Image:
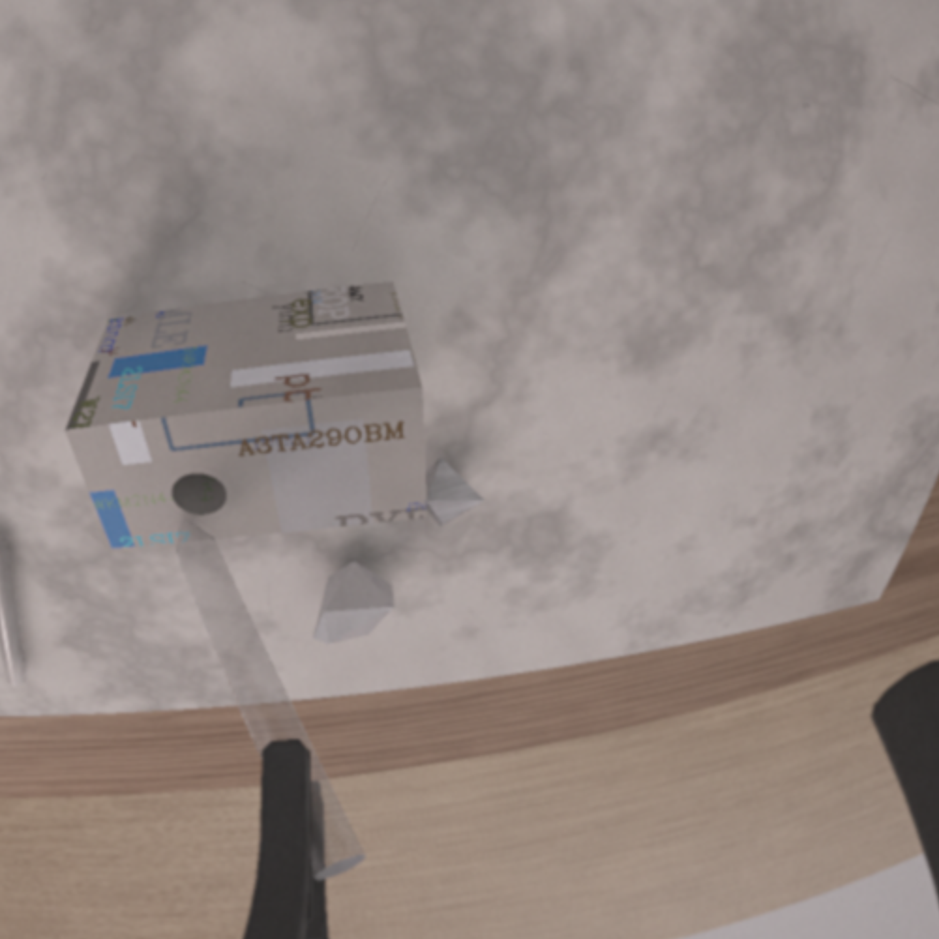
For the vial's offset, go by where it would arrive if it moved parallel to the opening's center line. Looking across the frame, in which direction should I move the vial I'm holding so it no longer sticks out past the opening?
To the right.
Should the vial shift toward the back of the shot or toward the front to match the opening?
Toward the front
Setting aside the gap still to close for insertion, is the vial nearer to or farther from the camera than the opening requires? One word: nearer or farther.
farther
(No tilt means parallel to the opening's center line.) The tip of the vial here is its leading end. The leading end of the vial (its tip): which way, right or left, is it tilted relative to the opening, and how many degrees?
Left, 23°
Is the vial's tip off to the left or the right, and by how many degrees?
The left, 23°
